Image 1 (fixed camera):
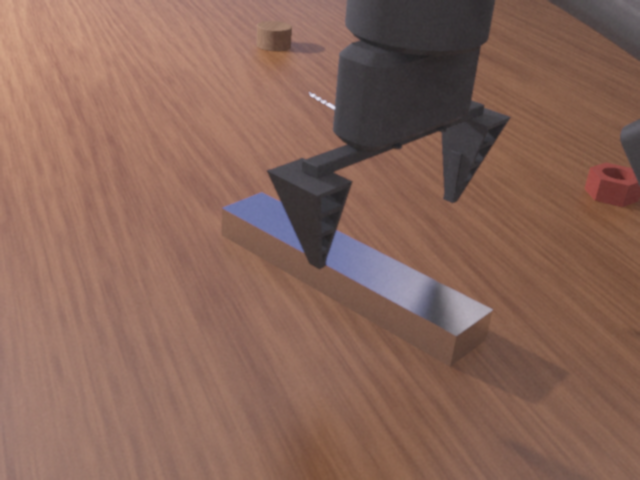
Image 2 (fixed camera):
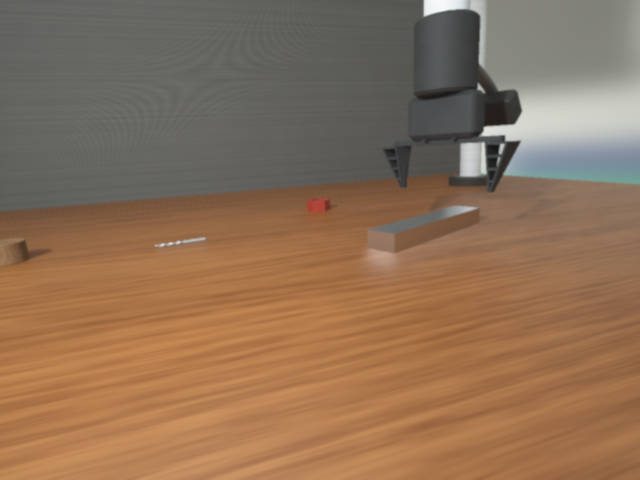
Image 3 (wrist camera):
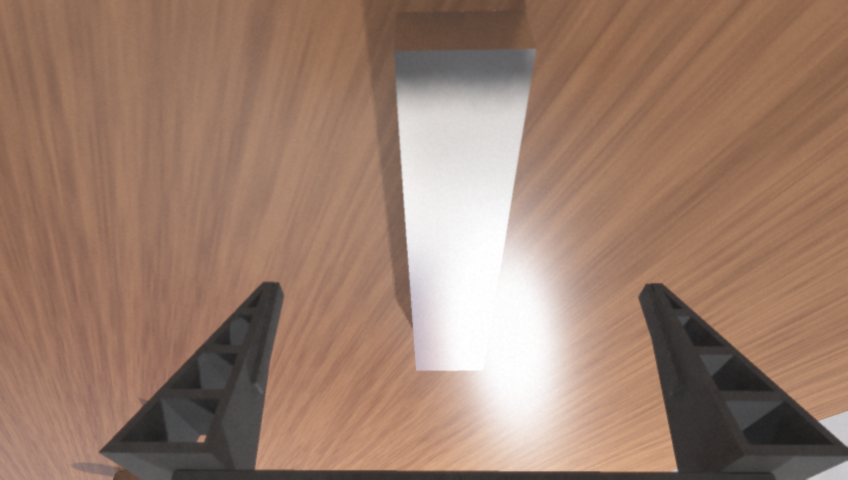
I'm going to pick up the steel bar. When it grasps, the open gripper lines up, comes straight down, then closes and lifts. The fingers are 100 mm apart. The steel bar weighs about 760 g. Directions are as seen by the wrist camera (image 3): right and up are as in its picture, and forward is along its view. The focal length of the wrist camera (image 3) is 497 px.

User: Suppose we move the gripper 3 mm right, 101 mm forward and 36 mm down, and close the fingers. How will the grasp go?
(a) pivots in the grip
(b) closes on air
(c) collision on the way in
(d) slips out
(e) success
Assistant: a

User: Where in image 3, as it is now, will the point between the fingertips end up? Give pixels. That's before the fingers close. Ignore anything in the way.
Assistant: (451, 343)

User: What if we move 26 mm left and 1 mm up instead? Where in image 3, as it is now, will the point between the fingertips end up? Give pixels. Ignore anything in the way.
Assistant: (366, 285)

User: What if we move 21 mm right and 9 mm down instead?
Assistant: (535, 319)

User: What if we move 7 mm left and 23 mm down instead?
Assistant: (437, 373)
